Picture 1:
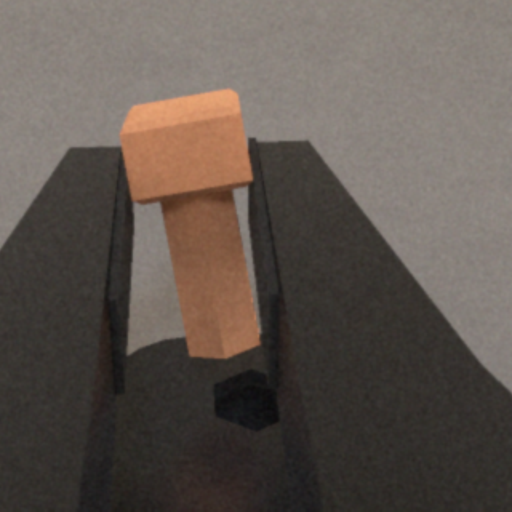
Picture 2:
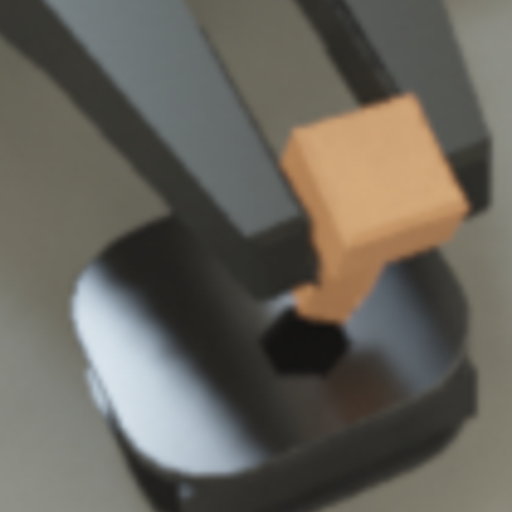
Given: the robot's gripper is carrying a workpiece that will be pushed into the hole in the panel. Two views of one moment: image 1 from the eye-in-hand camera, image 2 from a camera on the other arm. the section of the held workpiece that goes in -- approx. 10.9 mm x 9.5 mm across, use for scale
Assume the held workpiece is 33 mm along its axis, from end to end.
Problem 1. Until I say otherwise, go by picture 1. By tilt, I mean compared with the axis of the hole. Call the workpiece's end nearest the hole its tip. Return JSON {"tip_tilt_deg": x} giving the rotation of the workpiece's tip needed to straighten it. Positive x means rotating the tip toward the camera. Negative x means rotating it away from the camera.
{"tip_tilt_deg": -16}
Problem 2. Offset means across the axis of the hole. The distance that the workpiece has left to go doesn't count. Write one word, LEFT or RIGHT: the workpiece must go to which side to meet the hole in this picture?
RIGHT
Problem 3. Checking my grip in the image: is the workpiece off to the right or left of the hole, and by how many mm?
Left, 3.9 mm
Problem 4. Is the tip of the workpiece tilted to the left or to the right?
The tip is tilted to the right.
